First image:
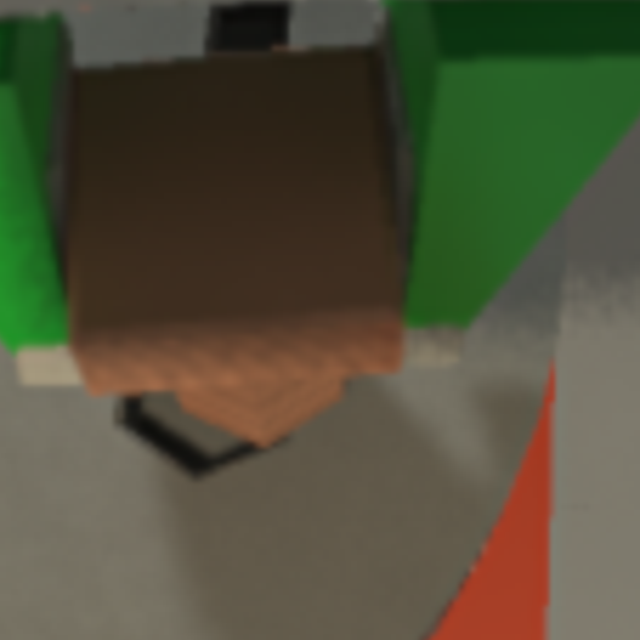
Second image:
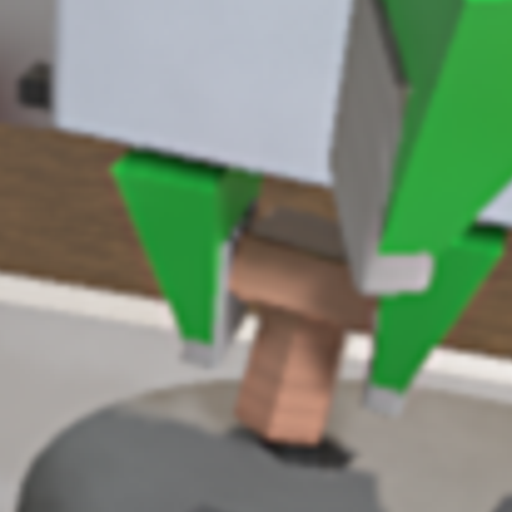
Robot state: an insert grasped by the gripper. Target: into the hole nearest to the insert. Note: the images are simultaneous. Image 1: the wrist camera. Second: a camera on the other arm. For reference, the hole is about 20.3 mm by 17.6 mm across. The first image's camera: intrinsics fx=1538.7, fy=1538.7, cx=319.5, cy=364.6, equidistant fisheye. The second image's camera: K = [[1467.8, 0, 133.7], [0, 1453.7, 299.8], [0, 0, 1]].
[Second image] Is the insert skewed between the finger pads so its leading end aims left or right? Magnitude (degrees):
Left, 4°

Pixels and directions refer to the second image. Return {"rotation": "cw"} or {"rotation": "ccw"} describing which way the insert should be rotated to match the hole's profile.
{"rotation": "cw"}

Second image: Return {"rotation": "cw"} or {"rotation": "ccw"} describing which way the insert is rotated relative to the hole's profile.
{"rotation": "ccw"}

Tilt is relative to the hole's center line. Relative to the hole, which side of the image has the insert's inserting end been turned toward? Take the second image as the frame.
Left

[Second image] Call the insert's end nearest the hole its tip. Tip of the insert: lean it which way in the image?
Right

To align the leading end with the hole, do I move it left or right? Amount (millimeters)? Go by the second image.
Right, 6.1 mm

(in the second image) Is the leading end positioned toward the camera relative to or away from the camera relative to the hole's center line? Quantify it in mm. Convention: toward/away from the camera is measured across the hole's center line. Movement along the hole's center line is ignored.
Away, 0.4 mm

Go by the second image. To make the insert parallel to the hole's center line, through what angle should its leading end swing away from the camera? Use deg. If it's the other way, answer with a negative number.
-1

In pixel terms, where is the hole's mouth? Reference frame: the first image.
[206, 385]

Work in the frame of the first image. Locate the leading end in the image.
[260, 363]

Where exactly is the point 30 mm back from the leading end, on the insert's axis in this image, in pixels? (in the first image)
[236, 234]

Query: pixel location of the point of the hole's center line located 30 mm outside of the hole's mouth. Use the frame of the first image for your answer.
[192, 265]

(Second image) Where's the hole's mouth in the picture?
[306, 447]

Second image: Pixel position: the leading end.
[279, 422]

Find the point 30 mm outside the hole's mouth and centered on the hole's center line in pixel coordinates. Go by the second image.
[334, 306]

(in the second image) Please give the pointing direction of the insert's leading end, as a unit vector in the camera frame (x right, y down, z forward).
[-0.20, 0.92, 0.33]

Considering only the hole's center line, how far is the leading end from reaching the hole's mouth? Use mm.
3.9 mm

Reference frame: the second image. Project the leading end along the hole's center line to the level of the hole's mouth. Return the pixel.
[276, 440]

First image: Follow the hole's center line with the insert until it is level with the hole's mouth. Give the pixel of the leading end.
[260, 377]

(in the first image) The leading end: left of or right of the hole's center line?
Right

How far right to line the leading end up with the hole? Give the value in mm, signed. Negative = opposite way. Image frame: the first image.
-6.1

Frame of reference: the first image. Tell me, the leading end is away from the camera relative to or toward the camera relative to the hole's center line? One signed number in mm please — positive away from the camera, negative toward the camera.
0.5
